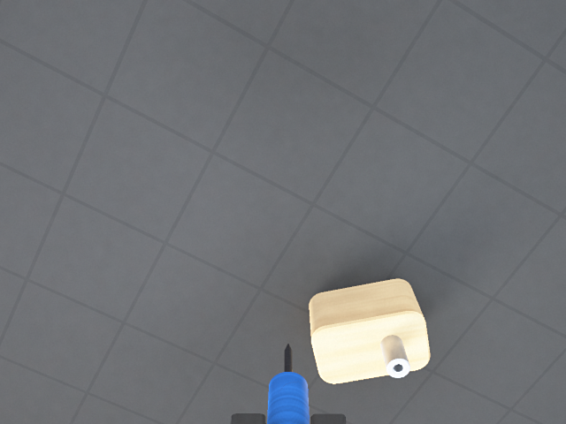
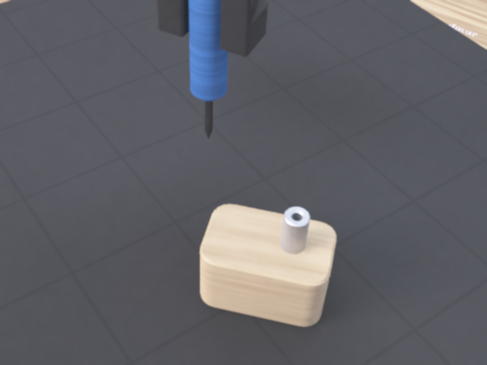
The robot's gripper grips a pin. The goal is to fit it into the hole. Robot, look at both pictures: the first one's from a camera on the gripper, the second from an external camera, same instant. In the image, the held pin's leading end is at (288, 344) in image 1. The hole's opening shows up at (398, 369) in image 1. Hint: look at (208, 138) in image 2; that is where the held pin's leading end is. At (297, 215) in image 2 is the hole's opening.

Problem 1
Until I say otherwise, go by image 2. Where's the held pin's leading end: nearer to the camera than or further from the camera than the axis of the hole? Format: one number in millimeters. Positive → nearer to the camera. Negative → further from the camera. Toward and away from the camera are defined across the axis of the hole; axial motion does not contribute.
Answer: -25.9

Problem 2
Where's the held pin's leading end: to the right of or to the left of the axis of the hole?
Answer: left

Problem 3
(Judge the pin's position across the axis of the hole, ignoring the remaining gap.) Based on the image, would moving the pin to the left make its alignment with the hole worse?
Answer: Yes

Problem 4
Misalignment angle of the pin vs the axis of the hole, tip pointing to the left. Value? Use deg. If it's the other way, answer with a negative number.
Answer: 0

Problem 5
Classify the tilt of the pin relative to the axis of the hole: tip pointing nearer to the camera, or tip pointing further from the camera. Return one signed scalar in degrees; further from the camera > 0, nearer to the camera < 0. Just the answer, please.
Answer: 0
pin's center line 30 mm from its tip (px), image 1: (288, 413)
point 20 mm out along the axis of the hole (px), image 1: (411, 413)
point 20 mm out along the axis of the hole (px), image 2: (304, 167)
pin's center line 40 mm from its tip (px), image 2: (209, 31)
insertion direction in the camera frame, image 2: [-0.04, 0.69, 0.72]
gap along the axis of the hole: 4.6 mm
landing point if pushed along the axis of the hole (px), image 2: (208, 148)
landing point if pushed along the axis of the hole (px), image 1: (288, 335)
